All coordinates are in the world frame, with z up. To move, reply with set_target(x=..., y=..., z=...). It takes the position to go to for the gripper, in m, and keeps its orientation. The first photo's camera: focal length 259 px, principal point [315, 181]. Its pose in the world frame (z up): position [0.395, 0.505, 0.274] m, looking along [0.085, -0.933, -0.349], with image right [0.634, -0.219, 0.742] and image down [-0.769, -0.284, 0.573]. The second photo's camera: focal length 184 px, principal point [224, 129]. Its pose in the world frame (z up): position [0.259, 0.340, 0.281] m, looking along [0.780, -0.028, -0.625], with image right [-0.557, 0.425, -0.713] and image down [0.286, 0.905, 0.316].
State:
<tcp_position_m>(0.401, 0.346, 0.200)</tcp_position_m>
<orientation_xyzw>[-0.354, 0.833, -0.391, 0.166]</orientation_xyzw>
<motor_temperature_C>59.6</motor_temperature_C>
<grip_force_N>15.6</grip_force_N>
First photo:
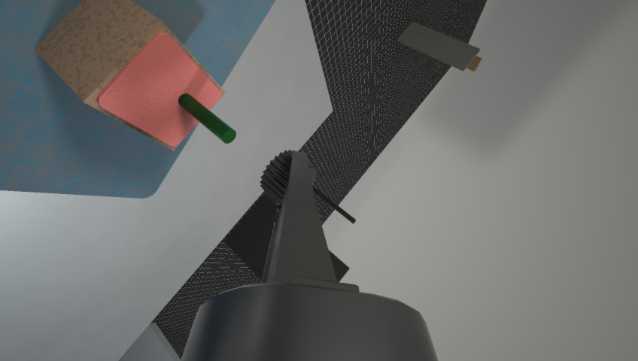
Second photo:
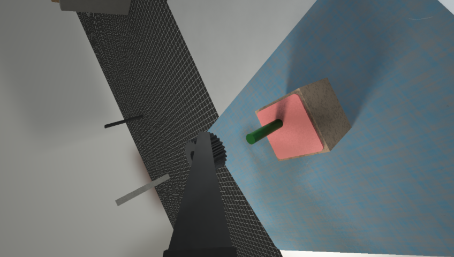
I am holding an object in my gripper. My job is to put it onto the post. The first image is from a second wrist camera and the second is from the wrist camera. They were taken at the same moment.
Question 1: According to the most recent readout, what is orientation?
[-0.354, 0.833, -0.391, 0.166]
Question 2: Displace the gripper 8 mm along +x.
set_target(x=0.409, y=0.346, z=0.200)
